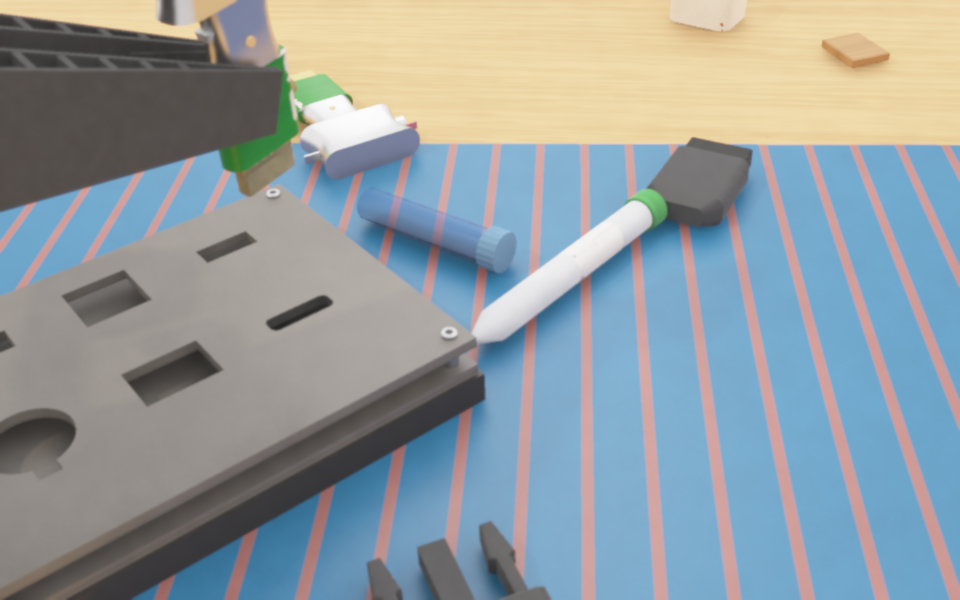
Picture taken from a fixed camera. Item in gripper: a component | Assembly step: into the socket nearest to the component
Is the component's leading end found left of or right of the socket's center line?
Left

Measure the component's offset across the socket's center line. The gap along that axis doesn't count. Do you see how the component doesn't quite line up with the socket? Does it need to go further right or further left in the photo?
It needs to go further right.

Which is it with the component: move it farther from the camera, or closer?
Move it farther from the camera, 1.0 mm.

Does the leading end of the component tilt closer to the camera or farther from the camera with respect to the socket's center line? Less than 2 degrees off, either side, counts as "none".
Farther

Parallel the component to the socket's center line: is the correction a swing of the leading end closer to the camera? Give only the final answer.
Yes

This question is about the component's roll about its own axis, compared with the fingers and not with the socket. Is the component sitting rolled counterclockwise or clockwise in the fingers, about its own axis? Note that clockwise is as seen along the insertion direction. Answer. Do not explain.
Counterclockwise

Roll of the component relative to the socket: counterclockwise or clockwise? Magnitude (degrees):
16 degrees counterclockwise

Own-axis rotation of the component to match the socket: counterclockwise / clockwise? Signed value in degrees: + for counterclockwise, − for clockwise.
-16

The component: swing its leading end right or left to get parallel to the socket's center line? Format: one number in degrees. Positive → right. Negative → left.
-1
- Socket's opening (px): [299, 312]
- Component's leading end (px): [267, 178]
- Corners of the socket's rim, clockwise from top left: [262, 321], [324, 293], [336, 303], [274, 332]
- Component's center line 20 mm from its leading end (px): [254, 114]
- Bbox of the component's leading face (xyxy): [239, 160, 295, 197]
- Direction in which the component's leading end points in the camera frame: [0.04, 0.75, 0.66]
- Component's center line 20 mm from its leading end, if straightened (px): [255, 111]
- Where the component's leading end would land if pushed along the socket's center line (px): [292, 316]
